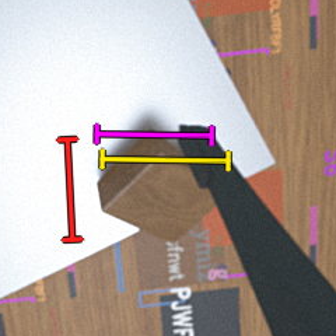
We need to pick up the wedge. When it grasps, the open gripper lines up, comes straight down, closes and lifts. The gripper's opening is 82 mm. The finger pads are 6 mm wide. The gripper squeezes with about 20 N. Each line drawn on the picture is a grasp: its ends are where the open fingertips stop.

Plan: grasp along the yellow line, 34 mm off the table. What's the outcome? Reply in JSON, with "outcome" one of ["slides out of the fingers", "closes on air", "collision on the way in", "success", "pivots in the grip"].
{"outcome": "closes on air"}
